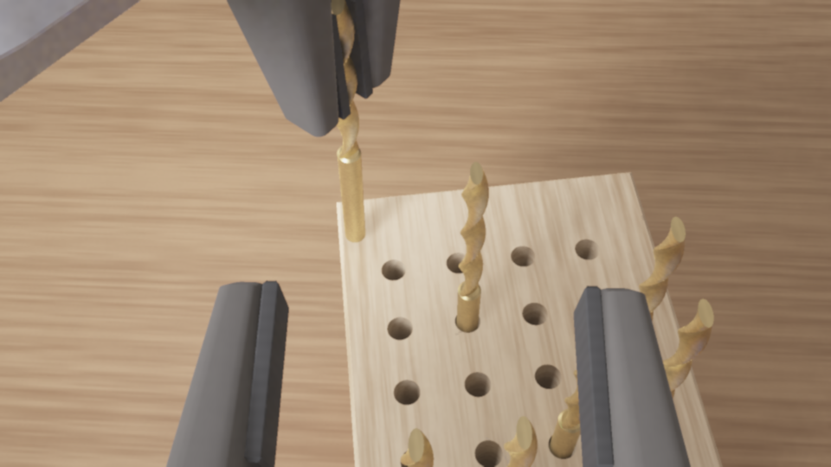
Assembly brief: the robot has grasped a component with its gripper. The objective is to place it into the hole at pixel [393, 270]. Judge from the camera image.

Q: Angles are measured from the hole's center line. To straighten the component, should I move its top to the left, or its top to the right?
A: Top to the left
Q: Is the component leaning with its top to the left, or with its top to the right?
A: Top to the right
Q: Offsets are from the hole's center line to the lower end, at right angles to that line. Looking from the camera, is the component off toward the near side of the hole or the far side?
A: Far side
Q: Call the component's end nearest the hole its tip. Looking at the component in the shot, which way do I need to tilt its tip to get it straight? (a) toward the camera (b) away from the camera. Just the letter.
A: a
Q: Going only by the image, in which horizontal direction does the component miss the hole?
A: Leftward
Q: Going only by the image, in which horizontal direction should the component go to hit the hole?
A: Rightward
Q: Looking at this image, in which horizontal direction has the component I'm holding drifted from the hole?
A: To the left.
